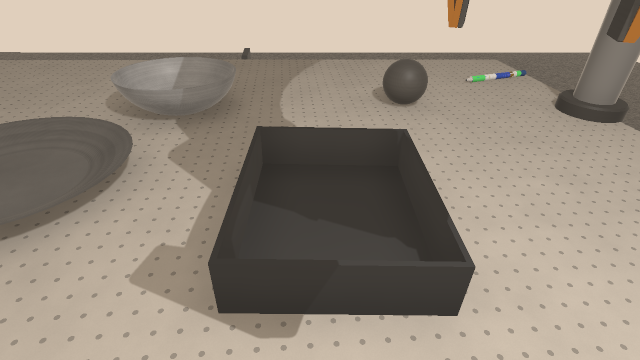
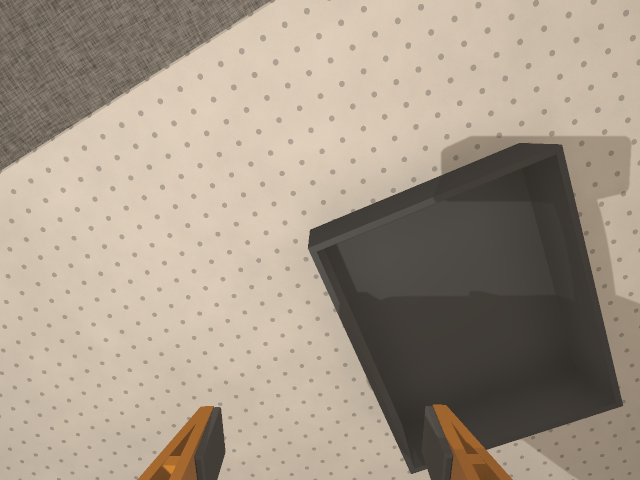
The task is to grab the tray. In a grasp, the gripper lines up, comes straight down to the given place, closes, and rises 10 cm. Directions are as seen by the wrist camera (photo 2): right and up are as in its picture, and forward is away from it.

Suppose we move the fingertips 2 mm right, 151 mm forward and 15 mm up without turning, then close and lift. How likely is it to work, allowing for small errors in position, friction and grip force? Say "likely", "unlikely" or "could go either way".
likely
